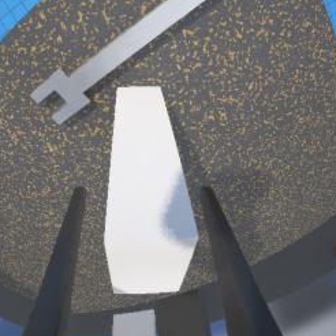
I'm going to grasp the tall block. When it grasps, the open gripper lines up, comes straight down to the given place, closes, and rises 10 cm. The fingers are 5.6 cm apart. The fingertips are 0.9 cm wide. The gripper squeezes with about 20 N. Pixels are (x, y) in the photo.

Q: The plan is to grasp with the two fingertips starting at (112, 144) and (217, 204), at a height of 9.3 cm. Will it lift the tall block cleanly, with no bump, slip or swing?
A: No
